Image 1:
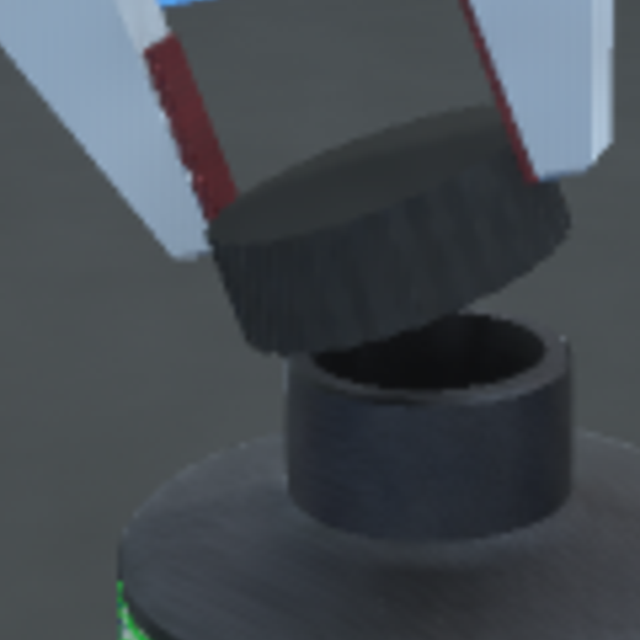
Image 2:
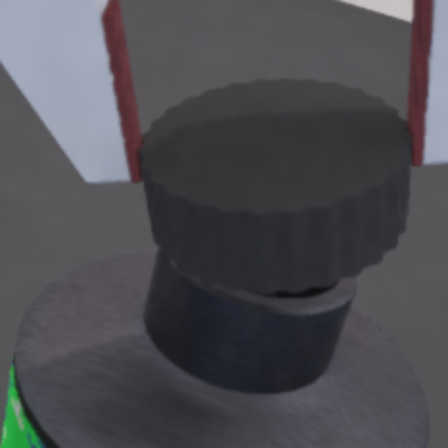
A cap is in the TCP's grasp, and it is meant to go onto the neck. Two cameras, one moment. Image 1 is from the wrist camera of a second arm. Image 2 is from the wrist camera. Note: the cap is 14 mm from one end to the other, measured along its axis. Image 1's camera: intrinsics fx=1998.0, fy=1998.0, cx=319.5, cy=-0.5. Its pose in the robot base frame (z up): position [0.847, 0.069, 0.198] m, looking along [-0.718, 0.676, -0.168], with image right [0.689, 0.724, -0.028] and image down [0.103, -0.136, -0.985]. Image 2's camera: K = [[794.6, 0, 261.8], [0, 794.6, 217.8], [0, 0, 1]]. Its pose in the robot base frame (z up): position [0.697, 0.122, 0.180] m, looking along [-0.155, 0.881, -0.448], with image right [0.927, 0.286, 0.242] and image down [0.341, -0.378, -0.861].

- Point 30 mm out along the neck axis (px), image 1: (422, 121)
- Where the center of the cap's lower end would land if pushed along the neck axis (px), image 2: (262, 265)
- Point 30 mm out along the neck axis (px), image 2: (305, 98)
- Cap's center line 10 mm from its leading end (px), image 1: (379, 203)
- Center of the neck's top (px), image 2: (261, 250)
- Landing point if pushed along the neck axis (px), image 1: (409, 361)
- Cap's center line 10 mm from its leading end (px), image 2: (275, 160)
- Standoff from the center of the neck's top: 0.011 m
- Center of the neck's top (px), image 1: (427, 348)
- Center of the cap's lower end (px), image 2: (278, 210)
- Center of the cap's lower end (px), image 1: (407, 276)
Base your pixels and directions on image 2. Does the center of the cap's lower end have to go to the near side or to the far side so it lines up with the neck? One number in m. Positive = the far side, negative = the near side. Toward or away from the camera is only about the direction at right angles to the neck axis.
0.005
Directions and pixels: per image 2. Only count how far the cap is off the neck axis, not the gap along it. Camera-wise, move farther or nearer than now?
Farther
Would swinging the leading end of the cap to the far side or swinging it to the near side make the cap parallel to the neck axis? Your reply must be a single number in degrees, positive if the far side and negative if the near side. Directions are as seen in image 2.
-10
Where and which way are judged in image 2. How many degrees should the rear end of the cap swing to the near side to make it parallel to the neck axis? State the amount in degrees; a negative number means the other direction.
-10
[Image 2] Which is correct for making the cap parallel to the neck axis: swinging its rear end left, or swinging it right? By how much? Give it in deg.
Right, 16 deg
